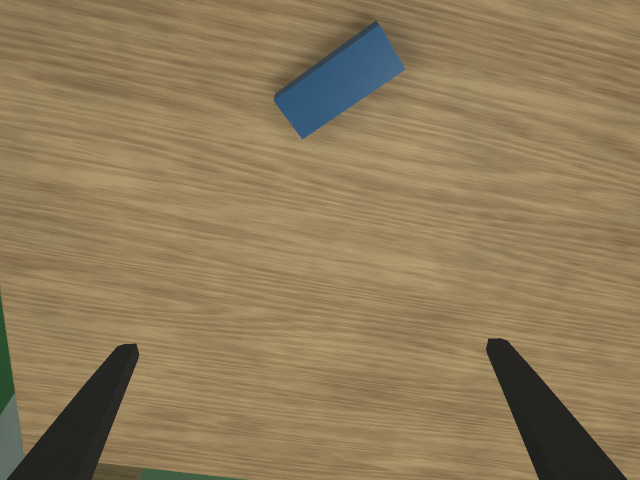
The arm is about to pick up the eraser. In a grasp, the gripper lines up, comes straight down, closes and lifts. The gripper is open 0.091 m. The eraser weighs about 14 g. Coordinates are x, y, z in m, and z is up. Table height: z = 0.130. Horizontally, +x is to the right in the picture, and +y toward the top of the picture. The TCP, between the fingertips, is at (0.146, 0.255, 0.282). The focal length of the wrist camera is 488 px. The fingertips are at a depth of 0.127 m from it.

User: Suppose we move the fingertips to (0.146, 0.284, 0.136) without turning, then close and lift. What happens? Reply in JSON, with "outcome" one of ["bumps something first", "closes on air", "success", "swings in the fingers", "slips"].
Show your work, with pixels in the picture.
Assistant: Open fingertips: (215, 87) and (404, 86)
Their height above the table: 0.006 m
Way in: clear.
The fingers overlap it by 0.007 m from their tips.
Width at the pads: 0.041 m
Once gripped, the pads press on it about 20° from head-on.
Weight: about 14 g
Center of mass: (337, 81), 0.004 m horizontally from the middle of where it's gripped
The pads can hold that.
Answer: {"outcome": "success"}

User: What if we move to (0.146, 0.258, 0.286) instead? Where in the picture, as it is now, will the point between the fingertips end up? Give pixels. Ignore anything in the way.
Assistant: (315, 349)

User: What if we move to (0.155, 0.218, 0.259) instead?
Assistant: (341, 379)
